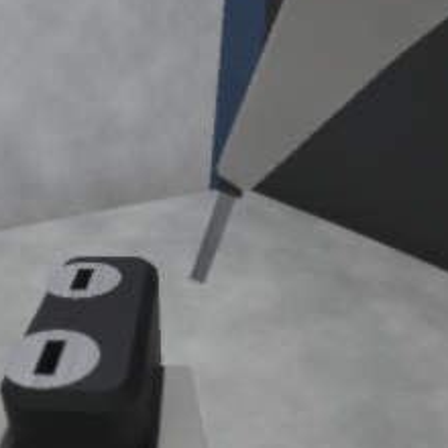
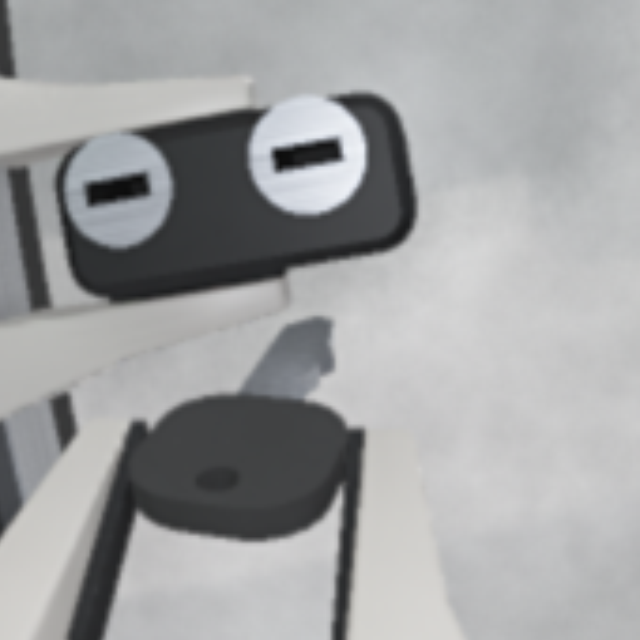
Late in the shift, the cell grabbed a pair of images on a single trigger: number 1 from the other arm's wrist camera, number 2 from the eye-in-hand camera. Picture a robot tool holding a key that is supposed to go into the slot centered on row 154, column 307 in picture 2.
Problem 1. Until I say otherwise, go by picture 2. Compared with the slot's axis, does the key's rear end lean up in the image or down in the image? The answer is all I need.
Down
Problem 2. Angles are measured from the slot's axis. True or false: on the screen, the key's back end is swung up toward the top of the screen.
False
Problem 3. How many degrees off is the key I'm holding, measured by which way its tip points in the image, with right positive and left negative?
10°
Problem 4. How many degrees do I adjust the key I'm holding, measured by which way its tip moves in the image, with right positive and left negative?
-10°
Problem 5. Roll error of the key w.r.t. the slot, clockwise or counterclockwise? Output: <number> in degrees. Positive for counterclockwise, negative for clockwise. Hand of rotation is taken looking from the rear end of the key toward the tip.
-10
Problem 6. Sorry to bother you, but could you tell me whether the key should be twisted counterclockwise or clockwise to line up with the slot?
Counterclockwise
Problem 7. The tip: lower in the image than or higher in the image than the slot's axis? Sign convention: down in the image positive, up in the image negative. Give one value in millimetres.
+21
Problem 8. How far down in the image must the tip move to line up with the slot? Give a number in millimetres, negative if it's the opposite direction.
-21
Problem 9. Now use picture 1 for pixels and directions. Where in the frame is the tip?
(197, 279)
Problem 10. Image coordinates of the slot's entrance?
(82, 279)
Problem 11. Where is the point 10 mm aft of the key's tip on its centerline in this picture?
(213, 234)
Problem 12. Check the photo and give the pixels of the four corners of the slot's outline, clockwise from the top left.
(78, 268), (94, 268), (86, 290), (68, 290)
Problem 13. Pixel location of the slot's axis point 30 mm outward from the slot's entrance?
(68, 113)
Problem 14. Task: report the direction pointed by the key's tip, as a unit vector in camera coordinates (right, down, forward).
[-0.26, 0.77, 0.58]
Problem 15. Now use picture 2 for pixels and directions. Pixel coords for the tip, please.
(324, 327)
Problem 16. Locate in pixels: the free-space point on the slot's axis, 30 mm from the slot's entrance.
(266, 143)
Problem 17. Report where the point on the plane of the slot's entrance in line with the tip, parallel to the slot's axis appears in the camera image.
(325, 326)
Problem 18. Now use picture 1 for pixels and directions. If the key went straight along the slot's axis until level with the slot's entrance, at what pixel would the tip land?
(197, 283)
